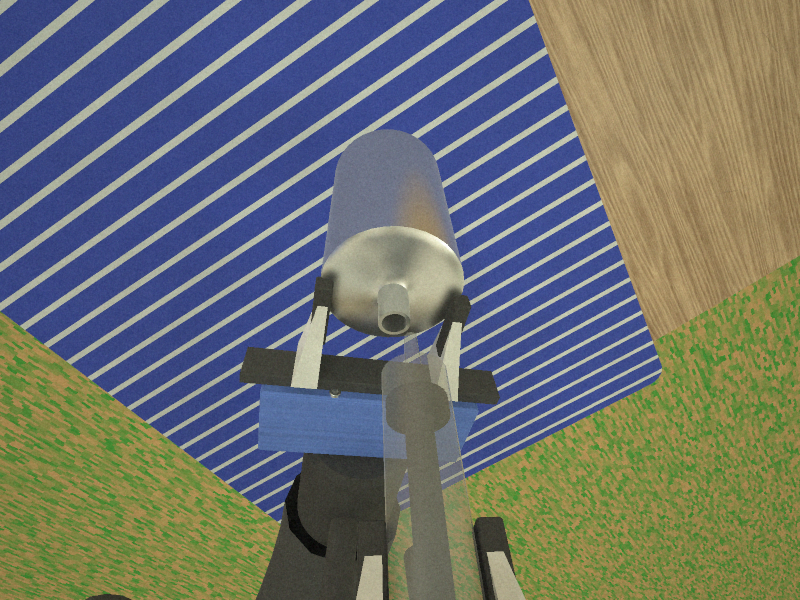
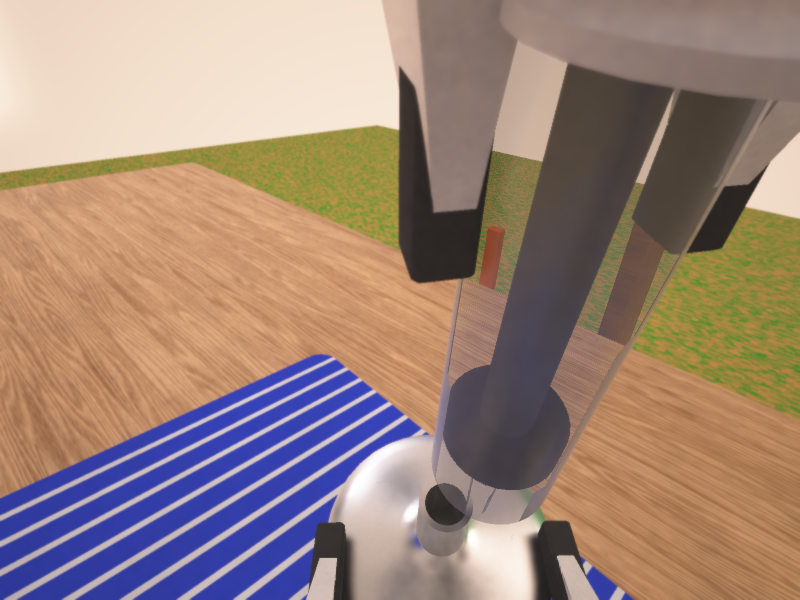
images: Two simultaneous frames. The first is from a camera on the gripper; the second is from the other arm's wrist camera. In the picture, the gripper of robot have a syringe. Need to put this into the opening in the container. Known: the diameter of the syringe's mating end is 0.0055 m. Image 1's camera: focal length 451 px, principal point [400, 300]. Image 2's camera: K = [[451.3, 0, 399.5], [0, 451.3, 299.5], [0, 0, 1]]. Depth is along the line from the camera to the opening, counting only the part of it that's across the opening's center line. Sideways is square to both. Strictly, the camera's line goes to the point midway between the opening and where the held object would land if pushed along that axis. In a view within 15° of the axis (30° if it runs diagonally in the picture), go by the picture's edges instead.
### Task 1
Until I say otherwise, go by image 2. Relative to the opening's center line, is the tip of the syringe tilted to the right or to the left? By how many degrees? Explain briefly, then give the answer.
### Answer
Tip at [477, 503]
50 mm back along its center line: [529, 345]
If it were straight, that would be at [527, 347]
The difference has a component of 1.9 px to the right
At about 7.81 px/mm, that's 1.9 / 7.81 = 0.2 mm
Its tail end leans asin(0.2 / 50) = 0° that way
Final answer: 0°
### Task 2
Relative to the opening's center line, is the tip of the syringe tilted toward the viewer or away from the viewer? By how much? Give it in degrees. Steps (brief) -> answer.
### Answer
If it were straight, the syringe would be seen about 24° from end-on
It's seen about 25° from end-on
Its tail end leans 25 - 24 = 1° away from the viewer, so its tip points toward the viewer
Final answer: Toward, 1°
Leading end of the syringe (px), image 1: [410, 336]
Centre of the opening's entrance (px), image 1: [394, 323]
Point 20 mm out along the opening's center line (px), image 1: [396, 366]
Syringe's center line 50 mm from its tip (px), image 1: [423, 467]
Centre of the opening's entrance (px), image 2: [445, 503]
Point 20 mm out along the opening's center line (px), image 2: [455, 459]
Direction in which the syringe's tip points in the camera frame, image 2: [-0.02, 0.73, 0.68]
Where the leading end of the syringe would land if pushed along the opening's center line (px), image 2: [474, 510]
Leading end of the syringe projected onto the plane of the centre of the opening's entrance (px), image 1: [409, 328]
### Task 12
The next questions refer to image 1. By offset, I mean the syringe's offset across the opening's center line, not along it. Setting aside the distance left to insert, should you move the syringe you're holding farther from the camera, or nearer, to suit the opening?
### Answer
Nearer
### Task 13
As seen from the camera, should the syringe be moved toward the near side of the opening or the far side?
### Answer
near
